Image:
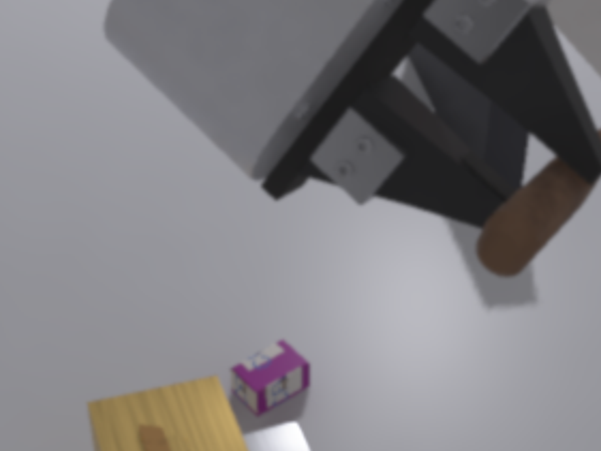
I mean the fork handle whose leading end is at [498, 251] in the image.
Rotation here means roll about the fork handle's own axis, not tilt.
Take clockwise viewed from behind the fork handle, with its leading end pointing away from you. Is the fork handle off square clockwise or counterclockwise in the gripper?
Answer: Clockwise
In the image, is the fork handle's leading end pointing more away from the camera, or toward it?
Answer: Toward
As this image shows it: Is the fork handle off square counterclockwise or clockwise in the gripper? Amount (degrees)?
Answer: 14 deg counterclockwise
